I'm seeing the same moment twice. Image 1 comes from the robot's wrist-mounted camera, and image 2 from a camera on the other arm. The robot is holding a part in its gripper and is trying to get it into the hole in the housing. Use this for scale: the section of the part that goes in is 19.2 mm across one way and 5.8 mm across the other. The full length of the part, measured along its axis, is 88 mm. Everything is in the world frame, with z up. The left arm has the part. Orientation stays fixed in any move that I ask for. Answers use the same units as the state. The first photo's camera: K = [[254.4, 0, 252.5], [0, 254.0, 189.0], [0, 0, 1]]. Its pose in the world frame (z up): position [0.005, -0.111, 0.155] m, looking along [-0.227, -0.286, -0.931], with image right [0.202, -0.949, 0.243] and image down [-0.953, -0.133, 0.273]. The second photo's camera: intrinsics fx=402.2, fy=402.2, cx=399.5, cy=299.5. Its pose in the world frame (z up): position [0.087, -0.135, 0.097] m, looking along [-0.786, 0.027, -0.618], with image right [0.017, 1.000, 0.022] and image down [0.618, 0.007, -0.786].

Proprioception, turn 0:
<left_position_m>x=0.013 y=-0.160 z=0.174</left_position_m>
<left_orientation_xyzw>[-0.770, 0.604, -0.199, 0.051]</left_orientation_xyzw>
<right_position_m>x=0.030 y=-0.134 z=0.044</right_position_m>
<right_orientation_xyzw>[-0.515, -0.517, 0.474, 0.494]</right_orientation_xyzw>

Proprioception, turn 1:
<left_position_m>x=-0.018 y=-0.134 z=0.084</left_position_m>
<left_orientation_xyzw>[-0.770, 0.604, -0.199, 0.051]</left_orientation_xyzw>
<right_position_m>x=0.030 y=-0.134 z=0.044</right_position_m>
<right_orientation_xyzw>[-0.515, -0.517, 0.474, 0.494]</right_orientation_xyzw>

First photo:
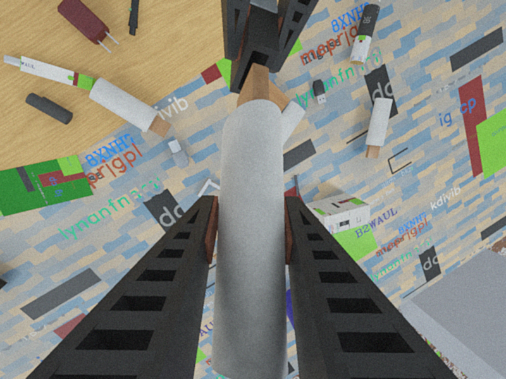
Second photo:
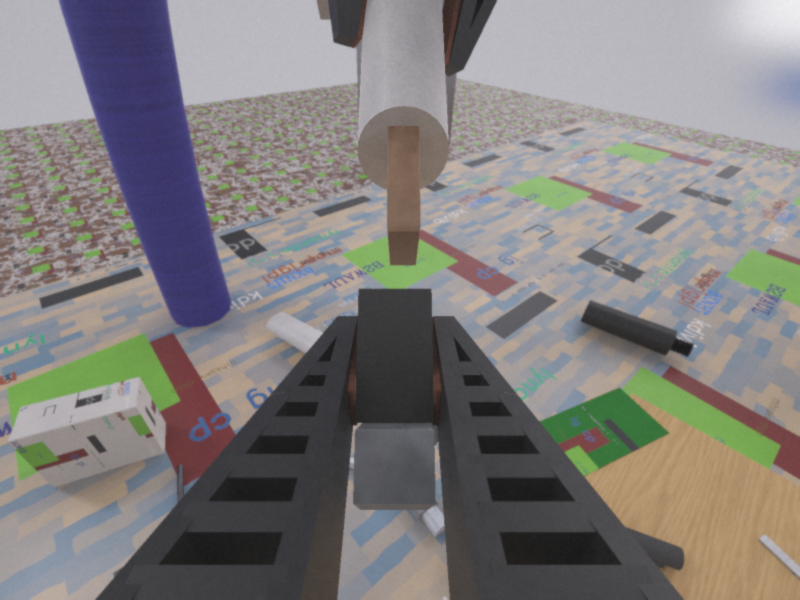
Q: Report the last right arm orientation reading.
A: [-0.515, -0.517, 0.474, 0.494]

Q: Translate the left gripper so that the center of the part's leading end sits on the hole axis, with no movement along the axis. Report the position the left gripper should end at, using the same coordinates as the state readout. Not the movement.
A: x=-0.020 y=-0.135 z=0.081

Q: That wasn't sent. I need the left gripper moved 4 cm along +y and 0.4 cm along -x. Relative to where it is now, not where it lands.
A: x=-0.004 y=0.040 z=0.000
